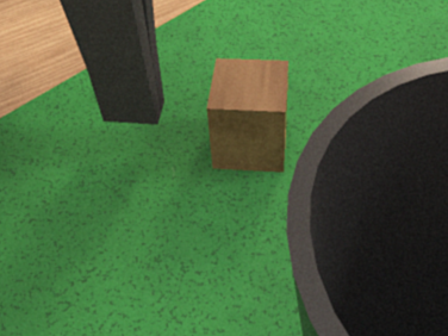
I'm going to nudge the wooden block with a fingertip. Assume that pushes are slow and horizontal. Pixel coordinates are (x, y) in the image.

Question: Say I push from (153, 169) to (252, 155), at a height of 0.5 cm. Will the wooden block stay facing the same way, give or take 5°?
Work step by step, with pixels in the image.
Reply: In the image, it goes mostly right.
The center of mass is at (249, 115). Projected to the push's height, it's at (250, 136).
The push's line passes below the center of mass.
Pushing right, below the center of mass, turns it counterclockwise.
Answer: No
